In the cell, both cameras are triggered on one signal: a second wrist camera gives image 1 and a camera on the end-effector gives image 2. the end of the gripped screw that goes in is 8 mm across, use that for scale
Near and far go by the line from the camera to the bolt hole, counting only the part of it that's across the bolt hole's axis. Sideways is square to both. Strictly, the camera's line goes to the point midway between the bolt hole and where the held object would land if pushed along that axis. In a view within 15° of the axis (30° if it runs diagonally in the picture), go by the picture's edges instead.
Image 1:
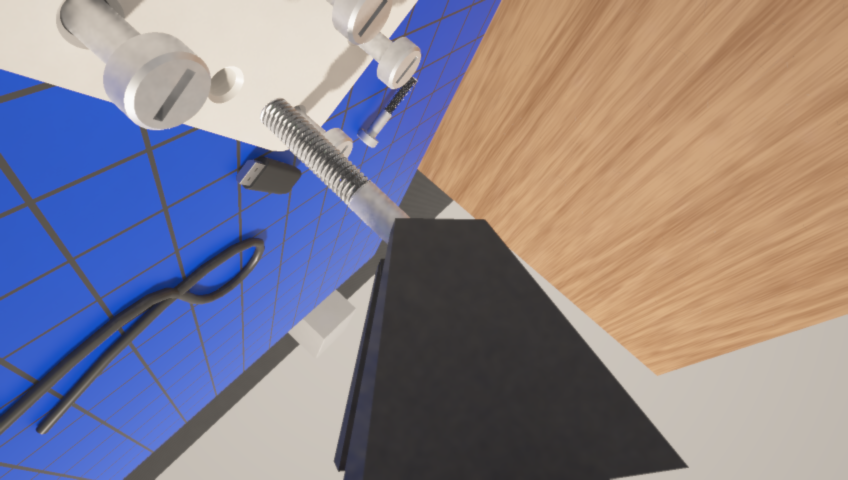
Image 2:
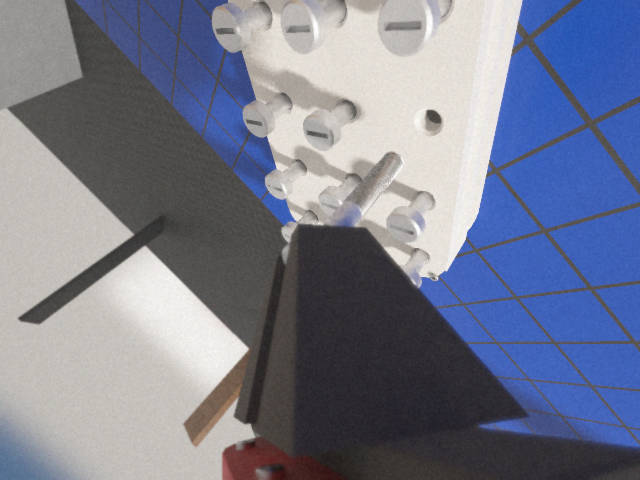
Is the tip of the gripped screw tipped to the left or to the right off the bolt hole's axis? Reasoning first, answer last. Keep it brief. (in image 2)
Tip at x=394, y=160
30 mm back along its center line: x=350, y=212
If it were straight, that would be at x=347, y=210
The difference has a component of 3.7 px to the right
At about 3.23 px/mm, that's 3.7 / 3.23 = 1.1 mm
Its tail end leans asin(1.1 / 30) = 2° that way, so its tip points to the left
=> Left

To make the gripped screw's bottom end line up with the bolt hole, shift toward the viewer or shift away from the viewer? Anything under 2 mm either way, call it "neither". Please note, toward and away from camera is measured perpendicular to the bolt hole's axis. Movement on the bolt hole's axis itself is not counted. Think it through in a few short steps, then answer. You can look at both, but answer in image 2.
Image 2: tip at x=394, y=160, bolt hole at x=428, y=122
Image 1: tip at x=273, y=110, bolt hole at x=225, y=85
Let g be the gap along the axis, d the offset away from image 2's camera, and s the offset to the right in image 2
s ≈ 0.5 mm
In image 2 it looks 16.4 mm out along the axis: 0.56 g + 0.83 d = 16.4
In image 1 it looks 10.5 mm out along the axis: 0.8 g - 0.54 d - 0.27 s = 10.5
Solving: g = 18.3 mm, d = 7.4 mm
=> Toward
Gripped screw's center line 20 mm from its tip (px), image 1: x=332, y=167
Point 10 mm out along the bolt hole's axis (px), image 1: x=253, y=109
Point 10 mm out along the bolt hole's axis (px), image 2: x=416, y=135
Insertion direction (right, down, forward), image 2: [0.60, -0.63, 0.50]
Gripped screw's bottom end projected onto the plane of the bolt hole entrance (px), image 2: x=416, y=136
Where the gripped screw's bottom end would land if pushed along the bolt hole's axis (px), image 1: x=219, y=62
